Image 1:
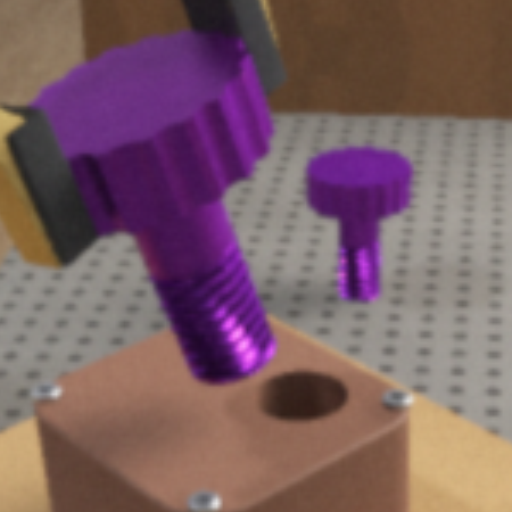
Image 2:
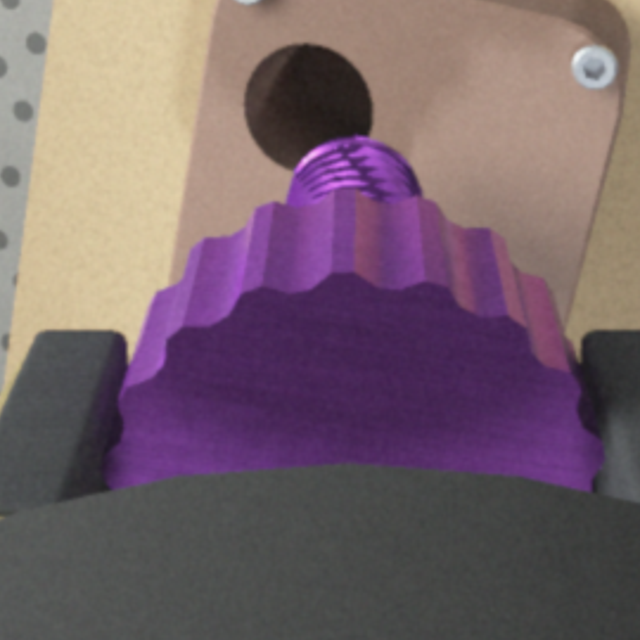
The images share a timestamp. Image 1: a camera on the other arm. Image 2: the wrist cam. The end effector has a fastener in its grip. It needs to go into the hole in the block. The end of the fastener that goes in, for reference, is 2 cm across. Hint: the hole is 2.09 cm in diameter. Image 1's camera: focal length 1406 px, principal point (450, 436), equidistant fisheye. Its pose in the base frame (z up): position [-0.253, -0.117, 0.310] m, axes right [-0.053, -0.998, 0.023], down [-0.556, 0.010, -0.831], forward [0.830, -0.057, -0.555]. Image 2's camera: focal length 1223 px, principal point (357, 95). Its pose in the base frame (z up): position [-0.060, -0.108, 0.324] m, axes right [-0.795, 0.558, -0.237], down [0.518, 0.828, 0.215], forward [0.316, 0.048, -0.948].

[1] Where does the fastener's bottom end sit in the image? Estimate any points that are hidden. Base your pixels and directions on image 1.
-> (233, 357)
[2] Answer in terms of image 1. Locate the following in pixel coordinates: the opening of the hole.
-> (300, 395)
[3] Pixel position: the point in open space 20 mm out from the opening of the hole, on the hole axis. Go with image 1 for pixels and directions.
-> (297, 314)
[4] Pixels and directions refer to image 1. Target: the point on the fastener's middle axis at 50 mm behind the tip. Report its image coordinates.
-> (153, 159)
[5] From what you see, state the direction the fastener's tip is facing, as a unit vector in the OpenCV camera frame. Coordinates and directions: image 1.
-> [0.22, 0.73, 0.64]
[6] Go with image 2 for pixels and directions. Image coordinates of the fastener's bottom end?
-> (355, 196)
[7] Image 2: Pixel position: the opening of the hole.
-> (307, 109)
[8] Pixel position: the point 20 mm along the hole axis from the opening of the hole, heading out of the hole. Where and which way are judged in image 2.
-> (267, 142)
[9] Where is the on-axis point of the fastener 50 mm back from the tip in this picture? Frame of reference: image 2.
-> (354, 399)
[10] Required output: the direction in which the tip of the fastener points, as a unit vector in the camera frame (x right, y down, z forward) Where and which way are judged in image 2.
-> [0.00, -0.36, 0.93]
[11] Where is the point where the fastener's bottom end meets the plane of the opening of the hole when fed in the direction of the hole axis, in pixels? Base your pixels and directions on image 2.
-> (372, 175)
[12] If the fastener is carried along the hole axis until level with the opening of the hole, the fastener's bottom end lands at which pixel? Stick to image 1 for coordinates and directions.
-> (236, 402)
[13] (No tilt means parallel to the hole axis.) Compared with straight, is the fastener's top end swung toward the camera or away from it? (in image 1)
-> The top end is swung toward the camera.
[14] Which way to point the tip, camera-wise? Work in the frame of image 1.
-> Toward the camera.
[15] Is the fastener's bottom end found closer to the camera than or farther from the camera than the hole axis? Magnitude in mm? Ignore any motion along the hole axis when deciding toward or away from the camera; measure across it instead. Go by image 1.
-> Closer, 1.6 mm
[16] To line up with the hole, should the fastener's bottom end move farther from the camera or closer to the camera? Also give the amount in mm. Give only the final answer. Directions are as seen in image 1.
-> Farther, 1.6 mm
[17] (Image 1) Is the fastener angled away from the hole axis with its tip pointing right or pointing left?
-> Right
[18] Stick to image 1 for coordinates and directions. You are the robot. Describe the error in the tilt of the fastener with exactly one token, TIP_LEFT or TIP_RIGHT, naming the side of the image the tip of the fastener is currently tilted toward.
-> TIP_RIGHT
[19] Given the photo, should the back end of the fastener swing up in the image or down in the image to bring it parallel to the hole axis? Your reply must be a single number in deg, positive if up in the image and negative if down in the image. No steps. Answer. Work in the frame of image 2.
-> +8
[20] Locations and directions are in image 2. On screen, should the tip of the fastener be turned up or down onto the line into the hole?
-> down
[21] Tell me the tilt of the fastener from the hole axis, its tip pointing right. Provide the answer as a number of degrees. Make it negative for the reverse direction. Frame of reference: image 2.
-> -14
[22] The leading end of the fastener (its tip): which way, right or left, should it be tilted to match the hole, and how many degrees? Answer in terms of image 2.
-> Right, 14°
